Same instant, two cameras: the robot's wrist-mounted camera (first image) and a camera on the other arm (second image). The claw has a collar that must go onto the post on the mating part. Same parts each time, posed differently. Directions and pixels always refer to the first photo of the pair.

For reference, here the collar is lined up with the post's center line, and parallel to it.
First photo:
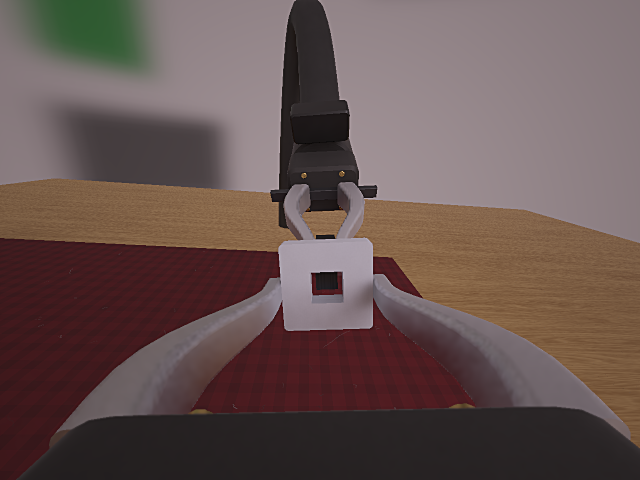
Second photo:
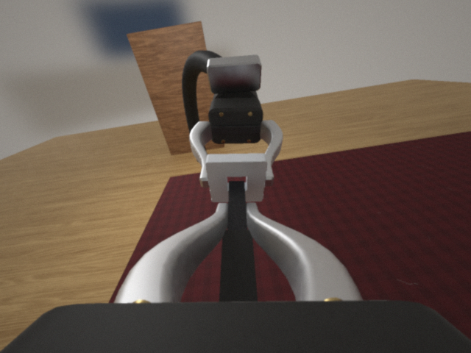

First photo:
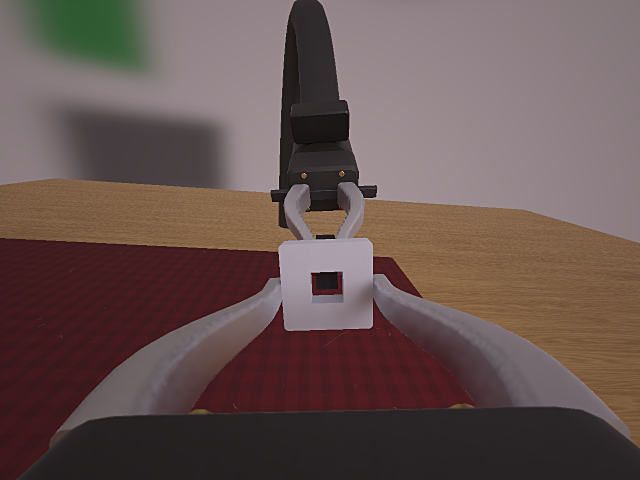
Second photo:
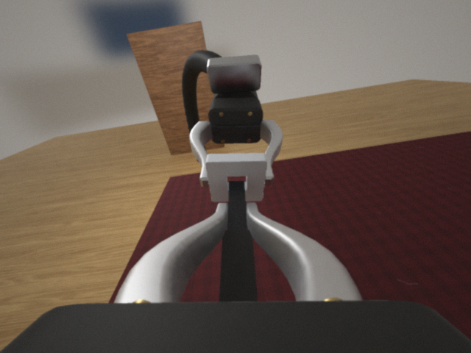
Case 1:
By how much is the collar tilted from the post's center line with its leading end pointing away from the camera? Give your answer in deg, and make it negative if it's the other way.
0

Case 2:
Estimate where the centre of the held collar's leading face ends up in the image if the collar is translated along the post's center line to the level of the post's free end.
(326, 278)

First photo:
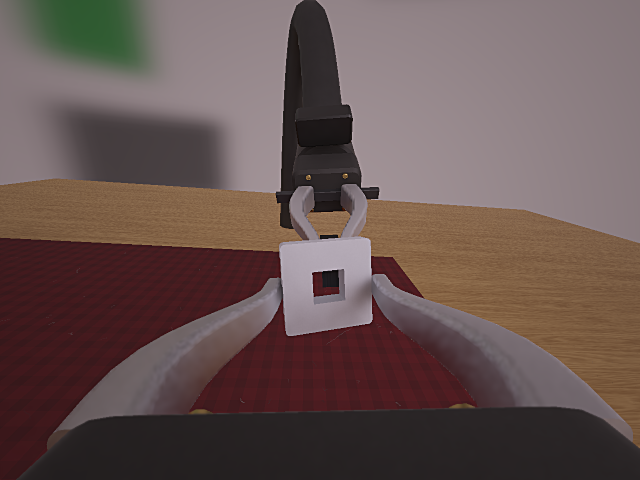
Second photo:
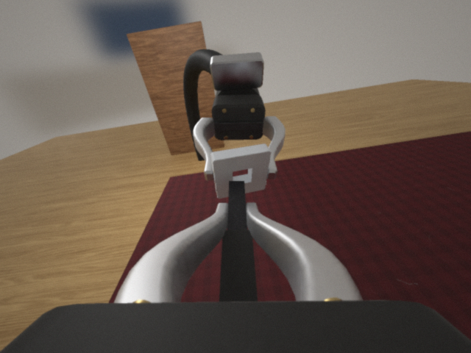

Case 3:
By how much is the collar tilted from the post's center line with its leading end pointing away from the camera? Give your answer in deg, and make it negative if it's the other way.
3

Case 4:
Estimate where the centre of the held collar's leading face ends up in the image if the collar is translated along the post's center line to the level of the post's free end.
(324, 275)
